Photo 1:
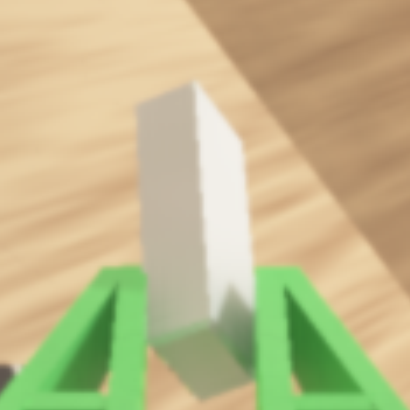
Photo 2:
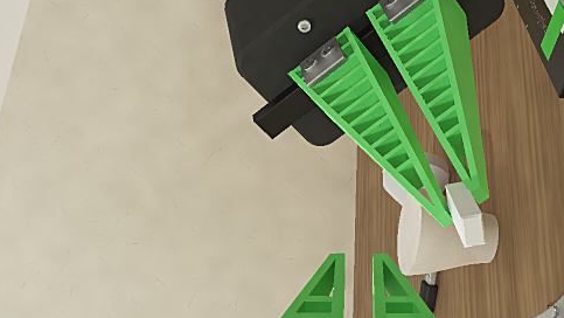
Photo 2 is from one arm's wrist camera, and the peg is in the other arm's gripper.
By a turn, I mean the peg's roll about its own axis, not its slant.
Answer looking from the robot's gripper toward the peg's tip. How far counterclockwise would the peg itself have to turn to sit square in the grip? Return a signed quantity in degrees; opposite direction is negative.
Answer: -27.7
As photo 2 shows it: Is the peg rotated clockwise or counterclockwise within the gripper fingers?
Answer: Clockwise
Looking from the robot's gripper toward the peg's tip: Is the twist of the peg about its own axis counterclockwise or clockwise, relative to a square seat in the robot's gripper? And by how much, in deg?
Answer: Counterclockwise, 27.7 deg
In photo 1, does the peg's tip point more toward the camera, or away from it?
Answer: Away
